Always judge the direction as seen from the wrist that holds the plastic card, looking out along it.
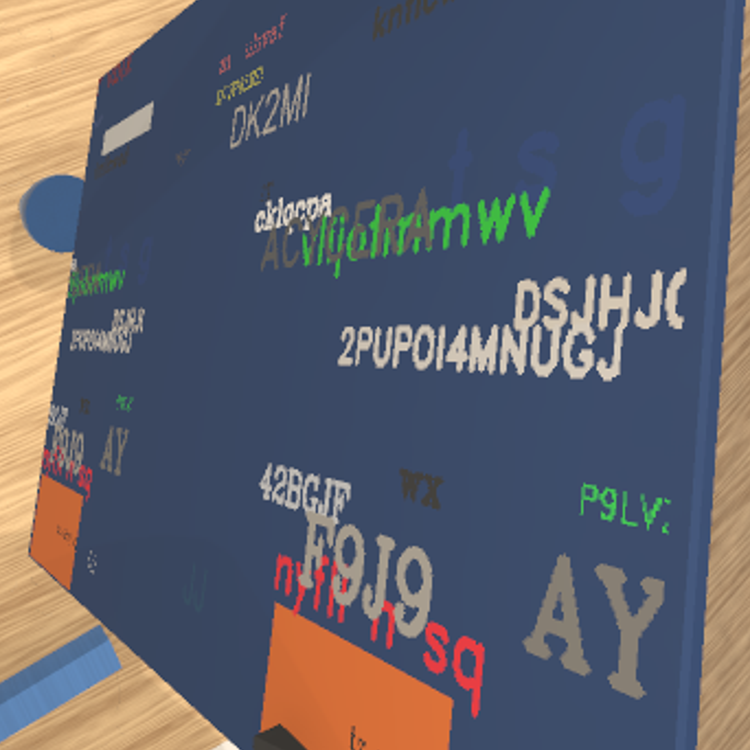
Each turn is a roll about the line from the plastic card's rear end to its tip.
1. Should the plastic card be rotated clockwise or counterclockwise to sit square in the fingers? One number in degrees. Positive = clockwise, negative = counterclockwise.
-10
